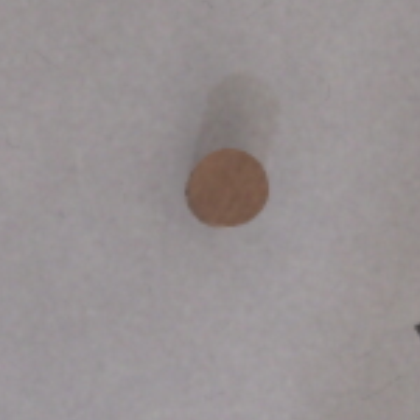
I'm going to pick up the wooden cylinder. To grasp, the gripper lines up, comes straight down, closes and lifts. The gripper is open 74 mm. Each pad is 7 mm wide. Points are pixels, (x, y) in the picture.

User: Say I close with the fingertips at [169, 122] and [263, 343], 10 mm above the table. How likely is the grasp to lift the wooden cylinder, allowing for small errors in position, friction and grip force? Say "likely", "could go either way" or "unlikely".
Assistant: could go either way
